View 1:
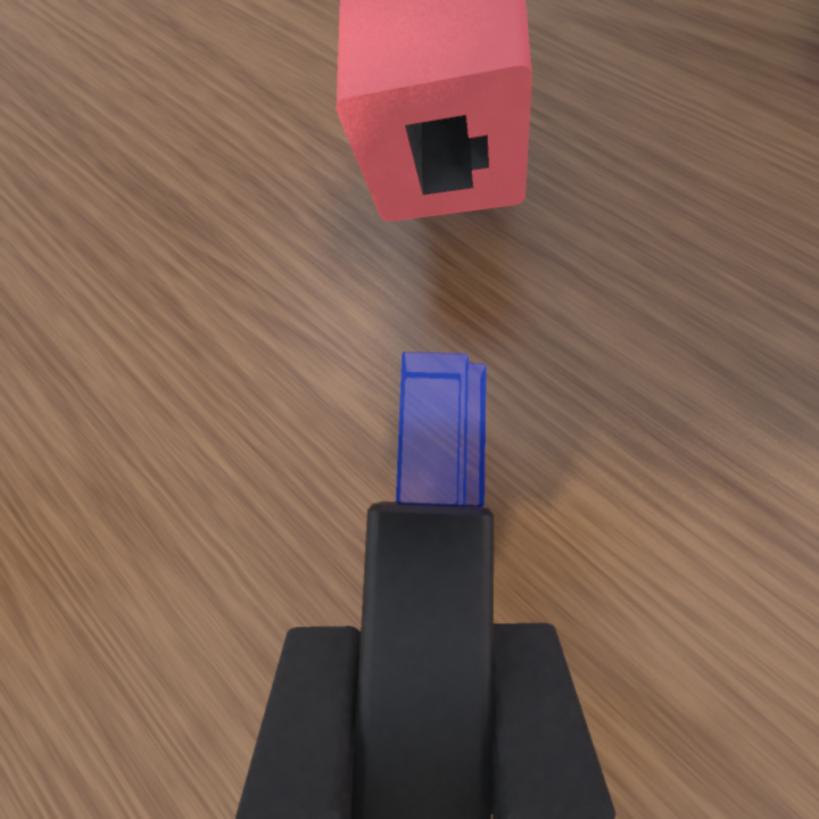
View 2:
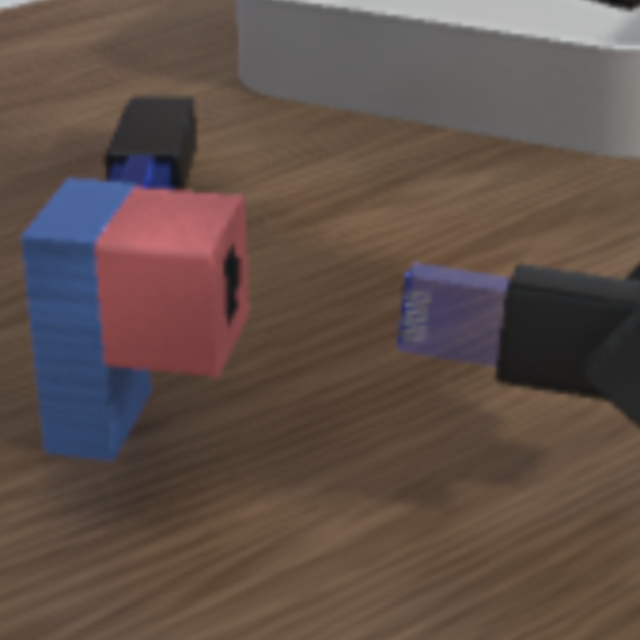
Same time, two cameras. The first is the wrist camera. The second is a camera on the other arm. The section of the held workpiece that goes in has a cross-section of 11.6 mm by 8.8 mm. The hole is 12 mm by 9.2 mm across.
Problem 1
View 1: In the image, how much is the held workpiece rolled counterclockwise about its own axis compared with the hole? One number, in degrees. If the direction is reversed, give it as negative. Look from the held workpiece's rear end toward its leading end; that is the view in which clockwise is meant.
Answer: -10
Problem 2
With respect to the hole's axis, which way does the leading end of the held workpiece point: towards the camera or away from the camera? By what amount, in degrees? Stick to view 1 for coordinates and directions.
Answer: 4 deg towards
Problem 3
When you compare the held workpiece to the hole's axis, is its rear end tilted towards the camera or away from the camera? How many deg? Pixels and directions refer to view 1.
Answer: 4 deg away
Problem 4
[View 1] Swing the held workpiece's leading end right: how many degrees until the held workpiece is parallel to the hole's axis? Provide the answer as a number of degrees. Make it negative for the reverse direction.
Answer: -3
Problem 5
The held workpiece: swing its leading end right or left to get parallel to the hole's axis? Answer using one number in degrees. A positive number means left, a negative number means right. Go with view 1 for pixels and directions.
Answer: 3
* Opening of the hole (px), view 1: (442, 159)
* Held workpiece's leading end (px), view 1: (433, 366)
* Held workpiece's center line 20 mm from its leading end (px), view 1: (427, 553)
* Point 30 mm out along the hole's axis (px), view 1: (448, 393)
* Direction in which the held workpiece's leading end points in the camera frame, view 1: [0.04, -0.98, 0.17]
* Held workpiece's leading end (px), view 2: (405, 306)
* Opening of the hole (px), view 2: (230, 285)
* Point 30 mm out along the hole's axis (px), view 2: (428, 301)
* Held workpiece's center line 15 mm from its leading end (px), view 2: (505, 322)
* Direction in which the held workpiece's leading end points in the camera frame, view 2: [-0.97, -0.14, 0.21]
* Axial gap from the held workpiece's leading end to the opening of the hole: 26.8 mm
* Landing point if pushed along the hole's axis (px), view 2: (228, 291)
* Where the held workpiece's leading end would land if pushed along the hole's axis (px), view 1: (429, 162)
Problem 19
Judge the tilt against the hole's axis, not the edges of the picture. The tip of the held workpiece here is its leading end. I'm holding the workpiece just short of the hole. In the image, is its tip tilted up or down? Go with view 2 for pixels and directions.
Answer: Up
